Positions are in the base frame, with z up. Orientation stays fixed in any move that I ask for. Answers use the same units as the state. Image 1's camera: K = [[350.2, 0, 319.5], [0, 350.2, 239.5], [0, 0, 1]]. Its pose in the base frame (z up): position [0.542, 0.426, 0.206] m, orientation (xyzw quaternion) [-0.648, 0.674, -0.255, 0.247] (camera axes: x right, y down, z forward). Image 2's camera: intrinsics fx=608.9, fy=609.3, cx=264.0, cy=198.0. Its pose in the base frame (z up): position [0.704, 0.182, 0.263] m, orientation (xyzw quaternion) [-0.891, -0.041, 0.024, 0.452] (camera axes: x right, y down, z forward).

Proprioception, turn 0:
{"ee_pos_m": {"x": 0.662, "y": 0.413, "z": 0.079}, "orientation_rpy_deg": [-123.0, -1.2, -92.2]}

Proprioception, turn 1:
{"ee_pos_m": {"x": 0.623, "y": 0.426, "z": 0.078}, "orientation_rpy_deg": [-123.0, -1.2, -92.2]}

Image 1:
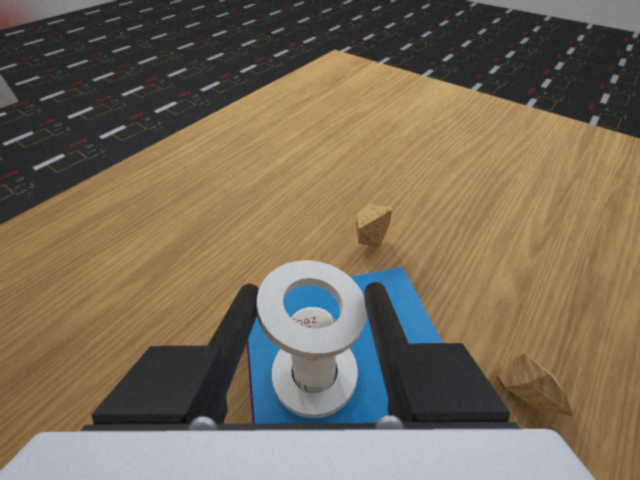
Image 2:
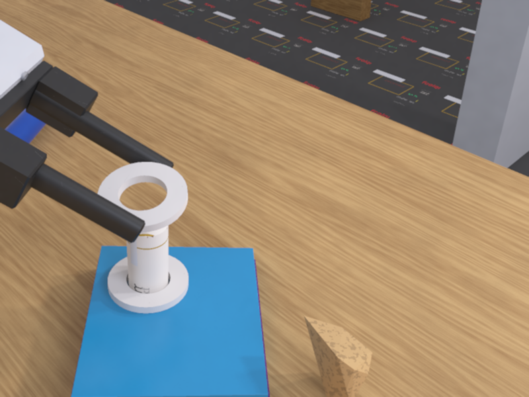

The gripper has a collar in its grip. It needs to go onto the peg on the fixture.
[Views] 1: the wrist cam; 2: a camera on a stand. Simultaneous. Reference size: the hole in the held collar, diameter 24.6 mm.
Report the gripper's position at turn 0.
{"x": 0.662, "y": 0.413, "z": 0.079}
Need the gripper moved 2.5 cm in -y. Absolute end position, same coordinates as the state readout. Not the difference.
{"x": 0.623, "y": 0.401, "z": 0.078}
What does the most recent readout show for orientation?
[-123.0, -1.2, -92.2]
